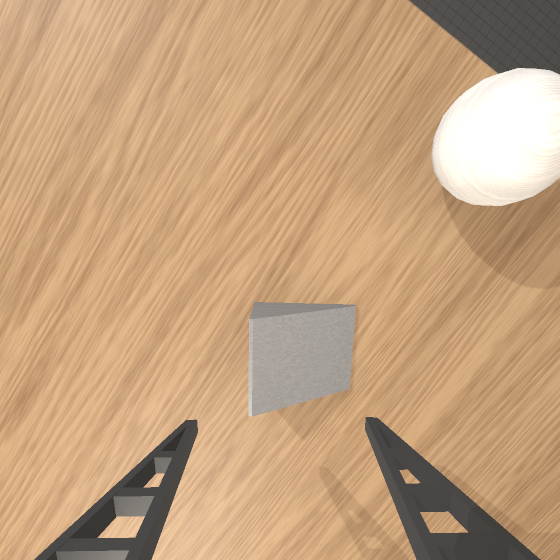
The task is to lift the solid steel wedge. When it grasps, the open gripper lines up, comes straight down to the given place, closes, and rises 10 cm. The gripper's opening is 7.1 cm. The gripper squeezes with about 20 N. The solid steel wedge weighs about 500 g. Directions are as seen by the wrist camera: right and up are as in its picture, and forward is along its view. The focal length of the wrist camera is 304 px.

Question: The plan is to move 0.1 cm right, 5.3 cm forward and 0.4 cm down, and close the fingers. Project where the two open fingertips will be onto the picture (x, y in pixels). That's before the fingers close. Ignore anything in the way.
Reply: (222, 390) and (341, 388)

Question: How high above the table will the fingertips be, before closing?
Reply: 1.6 cm

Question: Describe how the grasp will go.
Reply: It slips out of the fingers as they lift.

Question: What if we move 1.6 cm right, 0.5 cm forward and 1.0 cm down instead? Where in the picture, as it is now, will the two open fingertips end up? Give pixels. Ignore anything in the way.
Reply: (237, 444) and (399, 441)

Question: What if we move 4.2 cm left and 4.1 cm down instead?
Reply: (98, 522) and (266, 520)
